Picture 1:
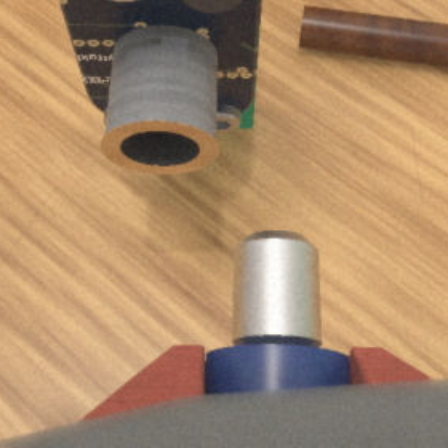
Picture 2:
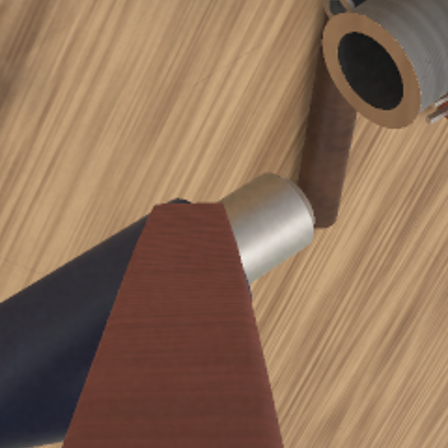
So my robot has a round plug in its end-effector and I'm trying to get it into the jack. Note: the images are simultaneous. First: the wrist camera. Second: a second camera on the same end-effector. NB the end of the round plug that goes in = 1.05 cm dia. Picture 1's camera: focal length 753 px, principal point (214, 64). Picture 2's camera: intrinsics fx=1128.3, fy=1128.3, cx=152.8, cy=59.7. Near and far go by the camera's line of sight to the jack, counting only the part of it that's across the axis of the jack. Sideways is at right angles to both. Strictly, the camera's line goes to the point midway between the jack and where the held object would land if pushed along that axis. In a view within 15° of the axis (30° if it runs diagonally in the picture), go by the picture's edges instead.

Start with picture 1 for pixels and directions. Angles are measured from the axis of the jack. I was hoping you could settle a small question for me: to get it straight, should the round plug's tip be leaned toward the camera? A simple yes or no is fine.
No
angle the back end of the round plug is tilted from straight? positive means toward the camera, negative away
-2.2°
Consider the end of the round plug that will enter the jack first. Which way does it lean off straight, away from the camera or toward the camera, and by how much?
Toward the camera, 2.2°
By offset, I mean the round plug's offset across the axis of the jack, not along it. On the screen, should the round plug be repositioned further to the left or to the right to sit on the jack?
It should be repositioned further to the left.
